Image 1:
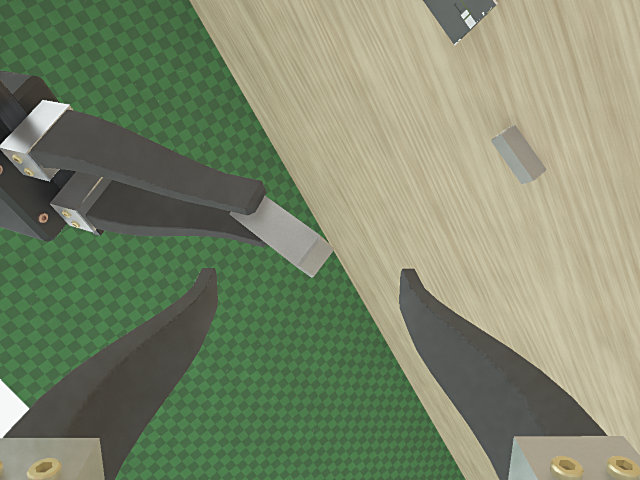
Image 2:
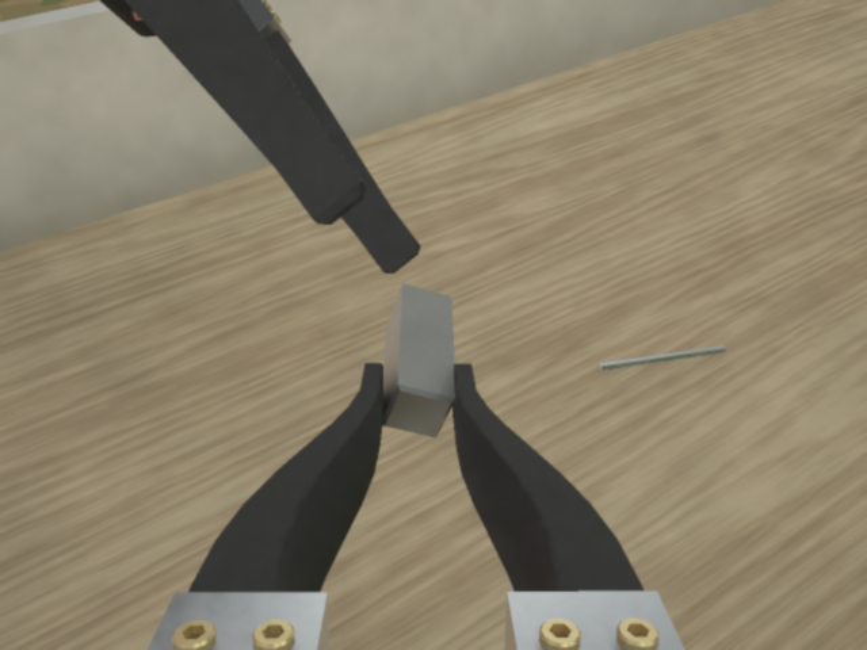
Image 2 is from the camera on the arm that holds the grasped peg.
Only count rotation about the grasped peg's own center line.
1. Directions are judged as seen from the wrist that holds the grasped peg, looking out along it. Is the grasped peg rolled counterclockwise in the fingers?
no

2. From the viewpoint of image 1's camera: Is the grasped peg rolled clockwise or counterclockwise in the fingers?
counterclockwise

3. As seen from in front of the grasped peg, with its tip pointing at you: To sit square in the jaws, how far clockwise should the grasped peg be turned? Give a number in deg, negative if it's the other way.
18
